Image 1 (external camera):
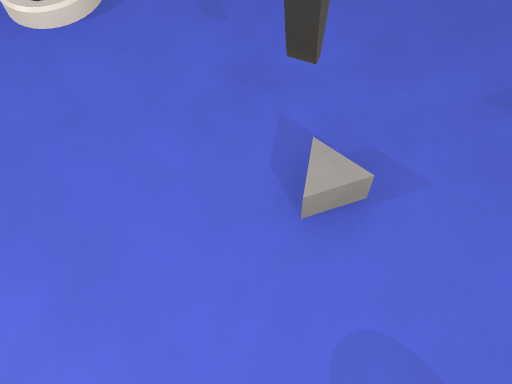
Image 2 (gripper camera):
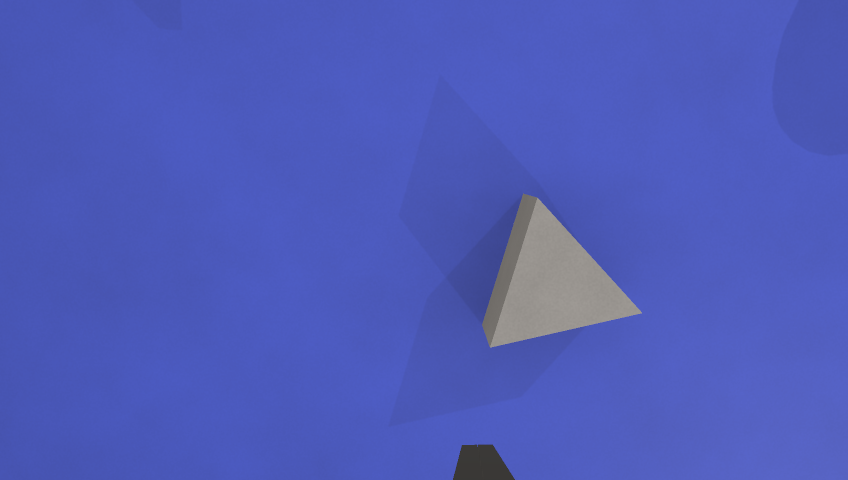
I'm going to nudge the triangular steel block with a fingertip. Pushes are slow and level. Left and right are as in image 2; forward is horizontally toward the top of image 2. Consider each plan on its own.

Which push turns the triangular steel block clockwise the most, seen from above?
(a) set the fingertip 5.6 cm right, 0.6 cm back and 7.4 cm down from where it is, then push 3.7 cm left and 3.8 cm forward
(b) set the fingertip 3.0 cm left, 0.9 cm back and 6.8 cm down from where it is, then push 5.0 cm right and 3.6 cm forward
(a)

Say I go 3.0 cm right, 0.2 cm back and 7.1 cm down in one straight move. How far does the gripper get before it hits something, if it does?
All the way

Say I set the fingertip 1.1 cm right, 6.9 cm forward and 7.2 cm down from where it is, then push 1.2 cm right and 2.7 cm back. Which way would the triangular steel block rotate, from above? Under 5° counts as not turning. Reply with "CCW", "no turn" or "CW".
CW

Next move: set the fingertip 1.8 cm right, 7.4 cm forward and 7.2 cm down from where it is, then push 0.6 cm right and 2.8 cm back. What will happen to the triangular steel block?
It slides along with almost no turn.

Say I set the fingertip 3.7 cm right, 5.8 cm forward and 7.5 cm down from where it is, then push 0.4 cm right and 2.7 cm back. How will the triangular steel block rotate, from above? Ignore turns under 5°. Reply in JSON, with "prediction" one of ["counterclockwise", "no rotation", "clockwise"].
{"prediction": "clockwise"}

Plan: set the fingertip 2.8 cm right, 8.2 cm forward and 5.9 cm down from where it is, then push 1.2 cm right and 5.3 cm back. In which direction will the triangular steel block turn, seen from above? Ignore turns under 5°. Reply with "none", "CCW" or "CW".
CW

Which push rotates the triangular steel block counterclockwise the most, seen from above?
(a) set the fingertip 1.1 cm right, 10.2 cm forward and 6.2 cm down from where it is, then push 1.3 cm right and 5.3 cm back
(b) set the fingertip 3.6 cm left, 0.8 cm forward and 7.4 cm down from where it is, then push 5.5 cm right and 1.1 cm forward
(b)
